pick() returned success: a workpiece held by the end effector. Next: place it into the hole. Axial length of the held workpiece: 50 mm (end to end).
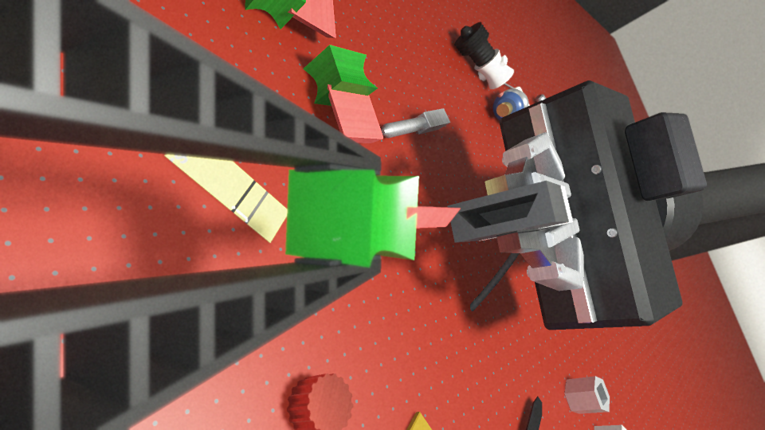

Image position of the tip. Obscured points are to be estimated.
x=419, y=215

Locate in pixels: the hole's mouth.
x=497, y=213

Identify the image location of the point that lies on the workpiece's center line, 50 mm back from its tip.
x=326, y=215

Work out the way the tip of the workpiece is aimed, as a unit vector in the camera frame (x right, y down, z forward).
[0.57, 0.00, 0.82]

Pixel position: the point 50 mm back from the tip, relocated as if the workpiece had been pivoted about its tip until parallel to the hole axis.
x=330, y=211

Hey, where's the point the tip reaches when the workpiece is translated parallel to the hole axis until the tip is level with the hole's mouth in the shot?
x=475, y=217

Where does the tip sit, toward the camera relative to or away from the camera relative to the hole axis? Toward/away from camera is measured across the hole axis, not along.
Away

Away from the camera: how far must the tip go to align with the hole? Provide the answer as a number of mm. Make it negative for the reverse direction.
-10.6

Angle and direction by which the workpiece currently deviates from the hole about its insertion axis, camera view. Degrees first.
16° clockwise

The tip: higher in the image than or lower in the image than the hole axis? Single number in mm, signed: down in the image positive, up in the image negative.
2.6

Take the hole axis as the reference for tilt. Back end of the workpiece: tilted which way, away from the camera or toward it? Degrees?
Away from the camera, 2°

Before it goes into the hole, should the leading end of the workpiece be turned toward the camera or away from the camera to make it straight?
away

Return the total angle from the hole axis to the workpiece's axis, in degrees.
2°
